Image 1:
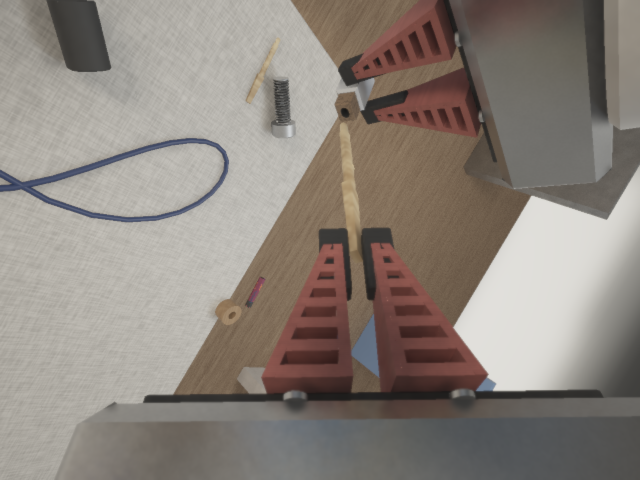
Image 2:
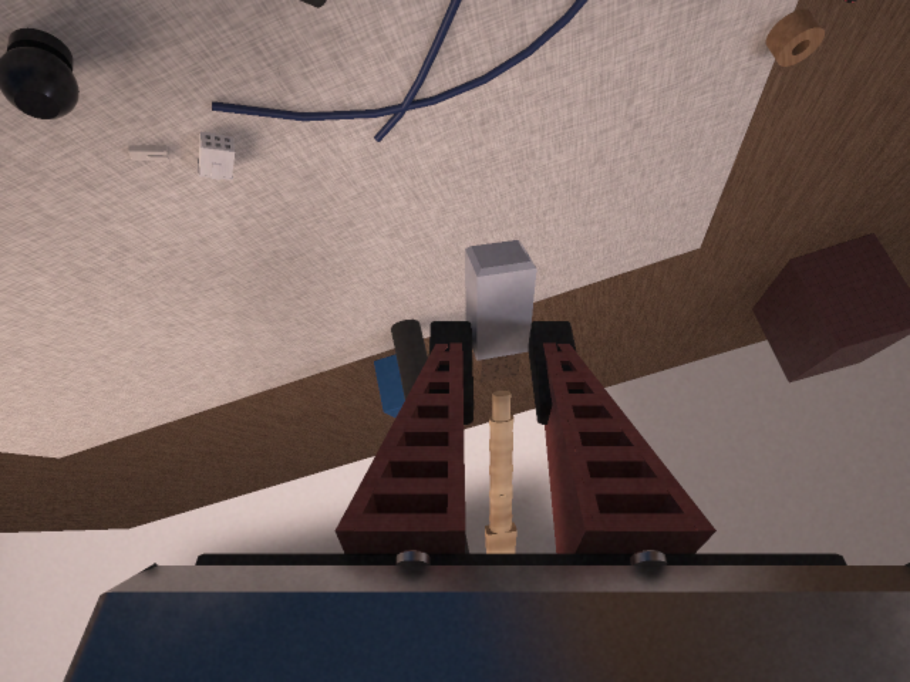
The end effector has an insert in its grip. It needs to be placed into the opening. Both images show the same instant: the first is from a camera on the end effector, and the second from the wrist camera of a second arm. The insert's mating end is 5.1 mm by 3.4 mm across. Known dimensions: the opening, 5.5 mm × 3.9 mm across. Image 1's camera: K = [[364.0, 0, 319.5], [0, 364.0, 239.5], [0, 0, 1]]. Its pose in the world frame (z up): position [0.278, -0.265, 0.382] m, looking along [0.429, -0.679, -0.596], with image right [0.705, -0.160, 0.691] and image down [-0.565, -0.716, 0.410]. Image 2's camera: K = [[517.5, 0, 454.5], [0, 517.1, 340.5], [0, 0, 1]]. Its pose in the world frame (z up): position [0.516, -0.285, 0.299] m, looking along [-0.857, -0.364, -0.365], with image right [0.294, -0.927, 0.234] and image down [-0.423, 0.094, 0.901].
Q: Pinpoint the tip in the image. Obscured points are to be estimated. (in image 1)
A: (343, 127)
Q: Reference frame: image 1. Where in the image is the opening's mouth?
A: (345, 112)
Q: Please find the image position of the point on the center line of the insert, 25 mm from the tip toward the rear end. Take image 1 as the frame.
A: (346, 157)
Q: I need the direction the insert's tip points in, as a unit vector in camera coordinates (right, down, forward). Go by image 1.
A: [-0.01, -0.74, 0.67]
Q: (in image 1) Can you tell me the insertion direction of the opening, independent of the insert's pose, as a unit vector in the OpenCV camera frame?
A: [0.29, -0.81, 0.50]
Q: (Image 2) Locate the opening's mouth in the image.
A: (495, 368)
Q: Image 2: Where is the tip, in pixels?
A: (501, 393)
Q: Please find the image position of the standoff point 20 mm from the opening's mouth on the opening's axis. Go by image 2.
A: (493, 417)
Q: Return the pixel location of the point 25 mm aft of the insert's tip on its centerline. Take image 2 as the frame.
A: (501, 469)
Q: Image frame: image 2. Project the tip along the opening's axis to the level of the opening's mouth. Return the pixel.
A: (502, 371)
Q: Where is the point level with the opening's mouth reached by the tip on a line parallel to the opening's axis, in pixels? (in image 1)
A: (348, 115)
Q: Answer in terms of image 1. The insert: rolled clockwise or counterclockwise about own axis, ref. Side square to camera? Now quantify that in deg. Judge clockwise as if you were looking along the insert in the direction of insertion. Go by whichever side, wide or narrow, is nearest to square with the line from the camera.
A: Can't tell exactly from this view: somewhere between 8 degrees clockwise and 21 degrees counterclockwise. I'd look again from closer, or from another side.
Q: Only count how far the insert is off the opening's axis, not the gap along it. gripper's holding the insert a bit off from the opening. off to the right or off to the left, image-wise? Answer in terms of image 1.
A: to the right
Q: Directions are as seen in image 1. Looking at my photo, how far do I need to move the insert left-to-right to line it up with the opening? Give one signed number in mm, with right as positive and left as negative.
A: -2 mm
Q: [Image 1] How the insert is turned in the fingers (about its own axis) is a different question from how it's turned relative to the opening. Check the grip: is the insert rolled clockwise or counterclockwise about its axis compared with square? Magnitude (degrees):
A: 21 degrees counterclockwise
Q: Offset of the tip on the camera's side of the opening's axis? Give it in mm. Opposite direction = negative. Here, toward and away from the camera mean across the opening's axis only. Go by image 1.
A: -1
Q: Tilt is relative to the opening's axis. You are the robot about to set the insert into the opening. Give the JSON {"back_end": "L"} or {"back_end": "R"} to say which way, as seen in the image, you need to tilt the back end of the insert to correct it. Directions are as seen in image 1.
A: {"back_end": "L"}
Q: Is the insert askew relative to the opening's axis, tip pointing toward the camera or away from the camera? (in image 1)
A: away
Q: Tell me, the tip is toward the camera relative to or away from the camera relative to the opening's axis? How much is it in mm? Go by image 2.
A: 1 mm toward
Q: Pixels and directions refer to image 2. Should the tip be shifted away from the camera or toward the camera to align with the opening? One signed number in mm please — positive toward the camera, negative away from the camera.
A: -1
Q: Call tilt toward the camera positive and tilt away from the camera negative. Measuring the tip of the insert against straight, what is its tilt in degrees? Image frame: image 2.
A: -20°
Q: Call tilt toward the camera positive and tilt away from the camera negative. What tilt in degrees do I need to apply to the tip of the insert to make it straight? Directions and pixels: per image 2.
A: +20°
